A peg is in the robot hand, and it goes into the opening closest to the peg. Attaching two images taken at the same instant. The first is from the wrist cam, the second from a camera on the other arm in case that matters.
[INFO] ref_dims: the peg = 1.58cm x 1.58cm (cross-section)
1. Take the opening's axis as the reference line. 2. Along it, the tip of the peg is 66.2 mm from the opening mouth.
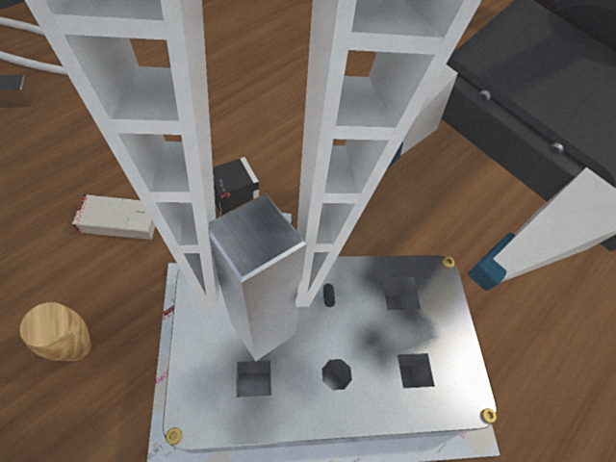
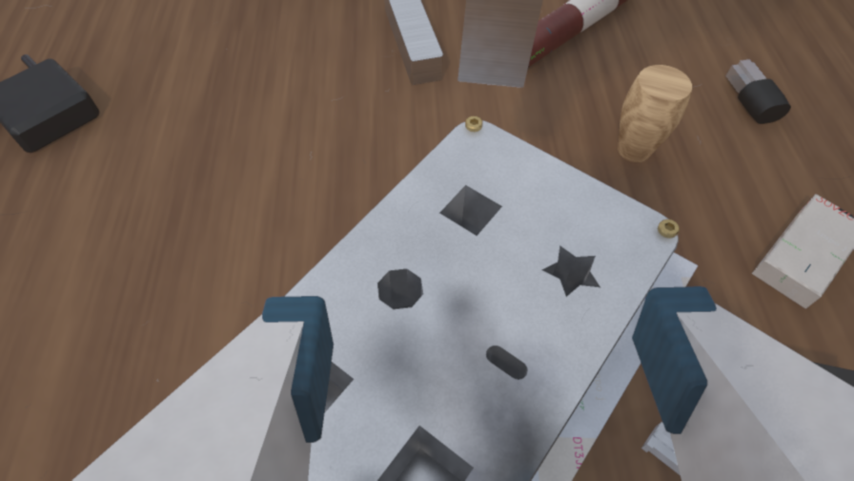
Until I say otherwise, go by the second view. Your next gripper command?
Tilt the peg's tail end 2.1° toward the camera, pivoting on its tip. Turn it 31.6° clockwise, as seen from its tail end. Move the peg 0.8 mm left and 4.2 mm away from the camera. Then push it straight in.
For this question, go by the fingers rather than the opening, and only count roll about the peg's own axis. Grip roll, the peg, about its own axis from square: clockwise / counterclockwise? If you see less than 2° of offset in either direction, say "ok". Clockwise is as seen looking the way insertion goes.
Counterclockwise
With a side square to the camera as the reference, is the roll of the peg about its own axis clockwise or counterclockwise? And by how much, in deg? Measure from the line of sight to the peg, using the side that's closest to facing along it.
Counterclockwise, 3.8°
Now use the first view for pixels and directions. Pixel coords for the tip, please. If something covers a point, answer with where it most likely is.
(263, 328)
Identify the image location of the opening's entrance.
(253, 378)
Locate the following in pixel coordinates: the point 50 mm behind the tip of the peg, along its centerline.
(257, 262)
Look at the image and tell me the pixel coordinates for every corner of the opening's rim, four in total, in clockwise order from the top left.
(236, 361), (270, 360), (271, 395), (236, 397)
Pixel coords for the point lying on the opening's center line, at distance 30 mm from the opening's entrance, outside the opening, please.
(253, 363)
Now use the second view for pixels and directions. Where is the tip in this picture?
(491, 65)
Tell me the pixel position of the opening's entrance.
(471, 209)
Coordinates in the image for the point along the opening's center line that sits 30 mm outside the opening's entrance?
(477, 151)
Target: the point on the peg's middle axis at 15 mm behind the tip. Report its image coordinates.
(500, 10)
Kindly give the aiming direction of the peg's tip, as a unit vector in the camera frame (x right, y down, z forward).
[-0.04, 0.57, 0.82]
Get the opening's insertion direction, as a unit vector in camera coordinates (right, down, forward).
[0.00, 0.54, 0.84]
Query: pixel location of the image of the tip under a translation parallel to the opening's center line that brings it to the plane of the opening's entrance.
(472, 219)
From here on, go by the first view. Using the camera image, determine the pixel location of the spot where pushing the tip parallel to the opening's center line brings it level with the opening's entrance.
(260, 371)
